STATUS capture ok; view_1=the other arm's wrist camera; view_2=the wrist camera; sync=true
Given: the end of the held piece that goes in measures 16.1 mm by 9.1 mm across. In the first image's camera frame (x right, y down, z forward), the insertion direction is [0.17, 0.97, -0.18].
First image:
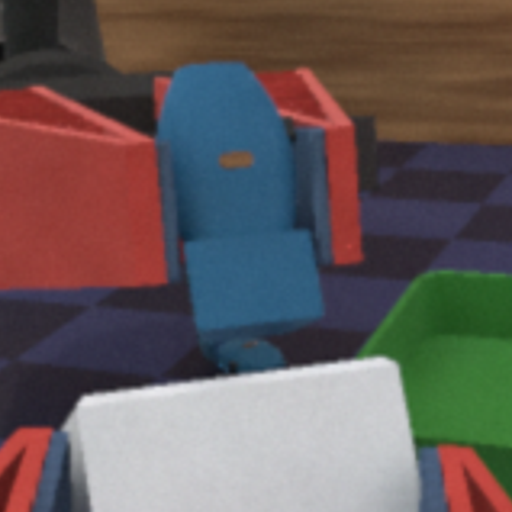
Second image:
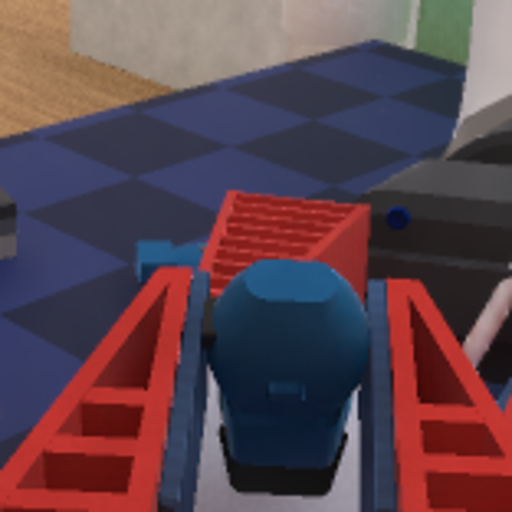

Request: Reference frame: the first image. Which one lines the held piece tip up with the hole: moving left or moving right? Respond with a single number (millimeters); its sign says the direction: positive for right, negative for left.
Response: 0
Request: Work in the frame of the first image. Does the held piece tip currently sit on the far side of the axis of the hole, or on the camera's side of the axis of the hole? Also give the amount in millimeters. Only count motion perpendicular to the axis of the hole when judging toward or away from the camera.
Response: 0 mm
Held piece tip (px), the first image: (255, 330)
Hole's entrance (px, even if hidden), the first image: (265, 390)
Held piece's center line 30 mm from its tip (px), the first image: (215, 102)
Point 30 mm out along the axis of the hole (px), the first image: (225, 157)
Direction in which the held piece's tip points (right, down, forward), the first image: [0.17, 0.97, -0.18]
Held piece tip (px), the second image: (283, 432)
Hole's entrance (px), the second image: (281, 459)
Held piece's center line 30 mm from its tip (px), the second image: (290, 302)
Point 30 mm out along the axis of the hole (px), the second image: (288, 339)
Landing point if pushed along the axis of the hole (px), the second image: (281, 459)
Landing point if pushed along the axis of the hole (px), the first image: (265, 390)
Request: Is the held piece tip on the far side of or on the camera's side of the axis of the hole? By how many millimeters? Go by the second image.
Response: 0 mm
